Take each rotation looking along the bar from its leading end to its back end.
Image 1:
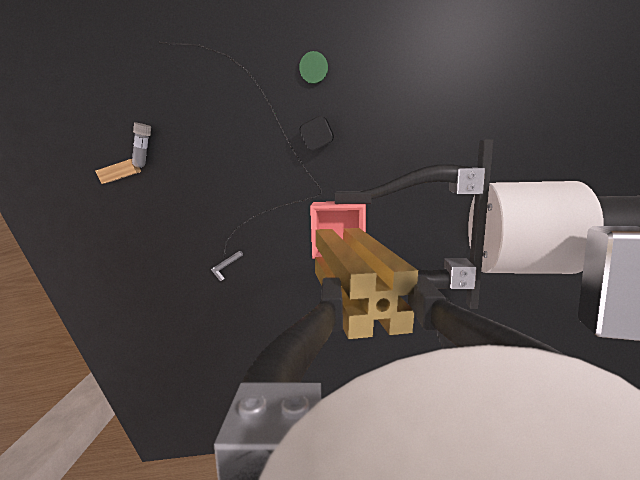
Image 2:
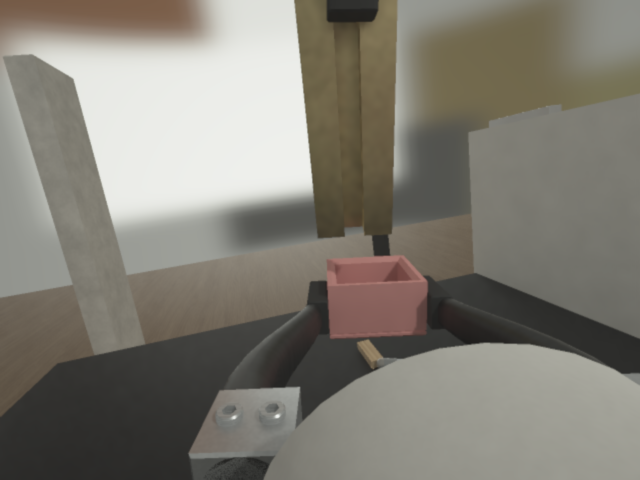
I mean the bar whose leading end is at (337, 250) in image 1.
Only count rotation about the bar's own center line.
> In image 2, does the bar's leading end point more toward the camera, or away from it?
Away
